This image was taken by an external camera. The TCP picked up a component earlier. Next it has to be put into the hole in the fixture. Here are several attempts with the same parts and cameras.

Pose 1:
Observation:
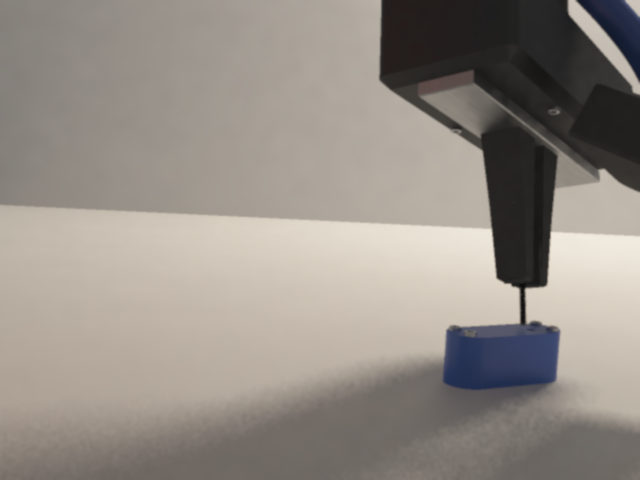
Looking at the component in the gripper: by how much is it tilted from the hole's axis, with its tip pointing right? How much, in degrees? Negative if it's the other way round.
5
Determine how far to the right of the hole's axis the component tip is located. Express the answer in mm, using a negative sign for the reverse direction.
-3
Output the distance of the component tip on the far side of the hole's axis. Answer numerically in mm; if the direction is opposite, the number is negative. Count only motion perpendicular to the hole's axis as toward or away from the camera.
1

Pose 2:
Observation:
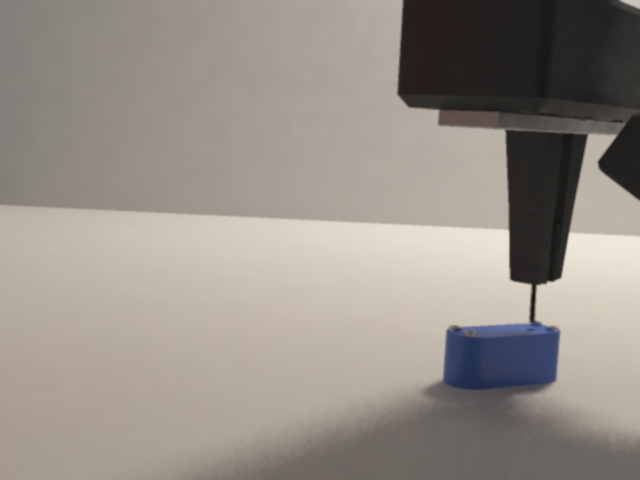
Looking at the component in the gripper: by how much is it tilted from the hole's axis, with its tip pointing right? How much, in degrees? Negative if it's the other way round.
1
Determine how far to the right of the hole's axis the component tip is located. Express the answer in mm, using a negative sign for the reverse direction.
0
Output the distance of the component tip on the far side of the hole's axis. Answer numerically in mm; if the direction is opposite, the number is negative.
-1

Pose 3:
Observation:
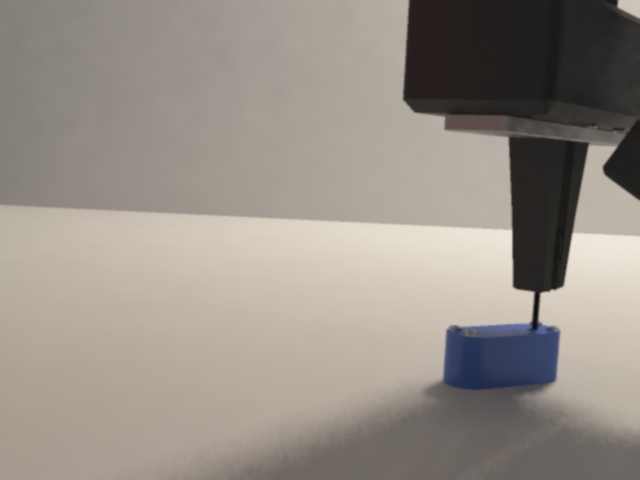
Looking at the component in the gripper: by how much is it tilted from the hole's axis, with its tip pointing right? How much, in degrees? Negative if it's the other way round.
0
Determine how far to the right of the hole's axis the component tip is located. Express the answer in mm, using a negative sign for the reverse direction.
1

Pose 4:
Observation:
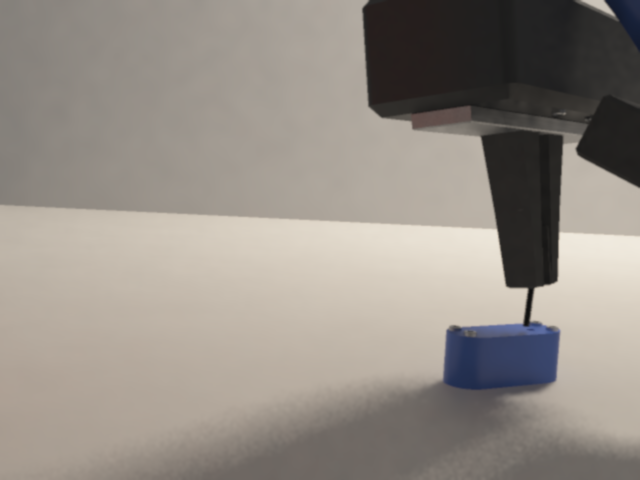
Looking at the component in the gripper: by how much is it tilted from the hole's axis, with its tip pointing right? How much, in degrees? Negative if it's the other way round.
-3
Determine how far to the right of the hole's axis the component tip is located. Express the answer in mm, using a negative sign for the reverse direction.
-2
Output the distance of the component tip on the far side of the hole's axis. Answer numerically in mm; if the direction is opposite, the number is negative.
-5

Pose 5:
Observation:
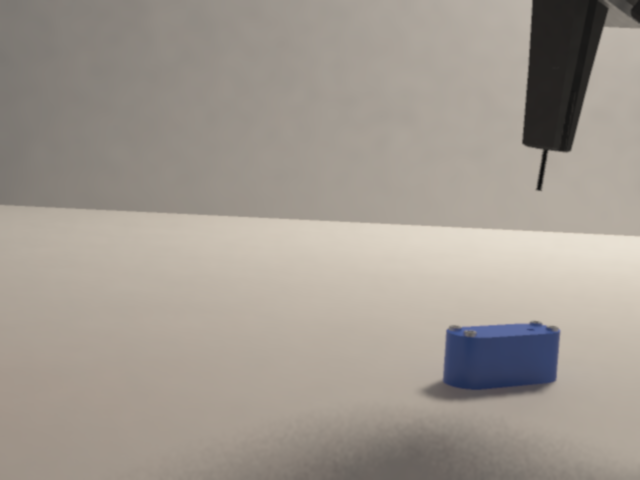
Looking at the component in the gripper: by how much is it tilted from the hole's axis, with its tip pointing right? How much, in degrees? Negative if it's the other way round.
-5
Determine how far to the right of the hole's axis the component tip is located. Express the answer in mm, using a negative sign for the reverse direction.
-1
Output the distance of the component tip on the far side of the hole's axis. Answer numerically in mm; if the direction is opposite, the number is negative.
1

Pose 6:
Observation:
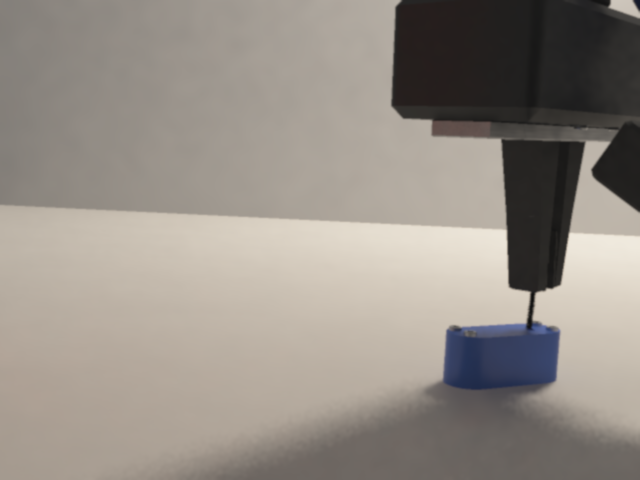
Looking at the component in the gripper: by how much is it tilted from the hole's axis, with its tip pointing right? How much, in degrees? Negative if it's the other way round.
-2
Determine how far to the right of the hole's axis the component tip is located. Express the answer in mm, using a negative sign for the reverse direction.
-1
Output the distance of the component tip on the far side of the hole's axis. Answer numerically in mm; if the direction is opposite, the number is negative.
0

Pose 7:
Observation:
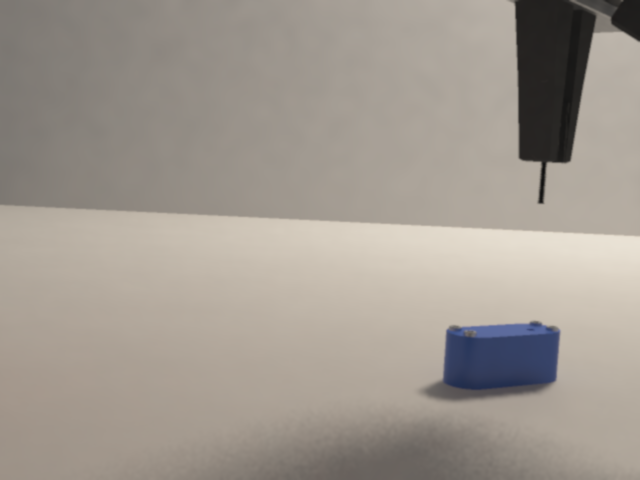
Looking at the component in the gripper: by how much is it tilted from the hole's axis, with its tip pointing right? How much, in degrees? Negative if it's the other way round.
0
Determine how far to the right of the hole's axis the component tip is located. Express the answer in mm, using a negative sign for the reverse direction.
0
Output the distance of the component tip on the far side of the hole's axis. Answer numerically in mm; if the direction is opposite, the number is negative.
0

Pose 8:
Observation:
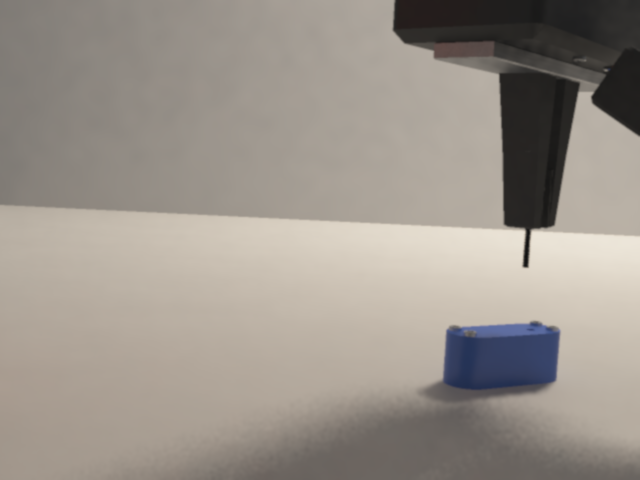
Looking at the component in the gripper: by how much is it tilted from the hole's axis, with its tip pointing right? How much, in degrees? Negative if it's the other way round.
0
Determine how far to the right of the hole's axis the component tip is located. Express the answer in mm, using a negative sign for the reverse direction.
-4
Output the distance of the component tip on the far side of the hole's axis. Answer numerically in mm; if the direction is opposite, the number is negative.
4
